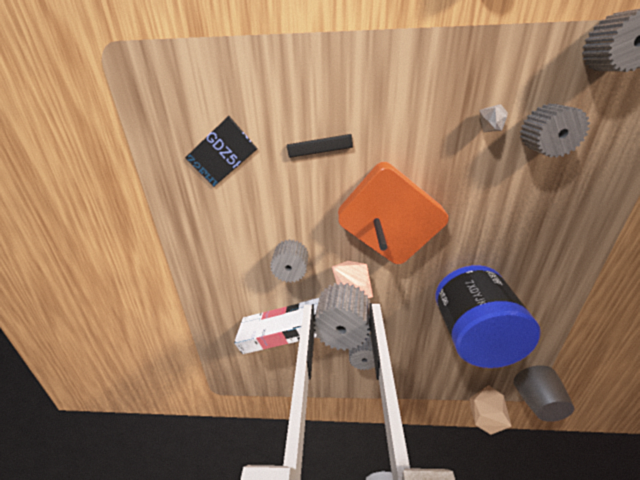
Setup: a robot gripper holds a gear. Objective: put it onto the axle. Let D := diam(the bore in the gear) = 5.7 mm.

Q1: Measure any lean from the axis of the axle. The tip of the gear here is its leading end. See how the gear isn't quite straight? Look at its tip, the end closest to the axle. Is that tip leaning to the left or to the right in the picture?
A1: Right
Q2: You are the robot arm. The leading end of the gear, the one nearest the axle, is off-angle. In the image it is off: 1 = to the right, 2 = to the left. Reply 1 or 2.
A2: 1
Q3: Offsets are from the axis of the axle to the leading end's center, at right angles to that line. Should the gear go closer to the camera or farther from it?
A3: Closer
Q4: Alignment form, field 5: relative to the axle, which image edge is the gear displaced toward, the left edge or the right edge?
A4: Left edge
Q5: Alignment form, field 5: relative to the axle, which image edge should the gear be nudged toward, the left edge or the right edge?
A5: Right edge
